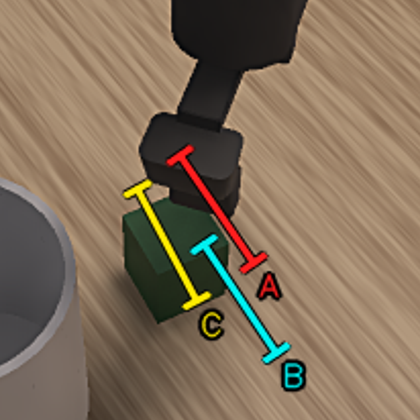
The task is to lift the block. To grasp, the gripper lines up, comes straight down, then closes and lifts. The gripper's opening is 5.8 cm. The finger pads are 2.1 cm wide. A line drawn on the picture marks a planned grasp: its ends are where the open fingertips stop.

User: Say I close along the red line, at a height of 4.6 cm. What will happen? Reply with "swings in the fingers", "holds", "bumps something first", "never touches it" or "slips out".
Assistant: never touches it
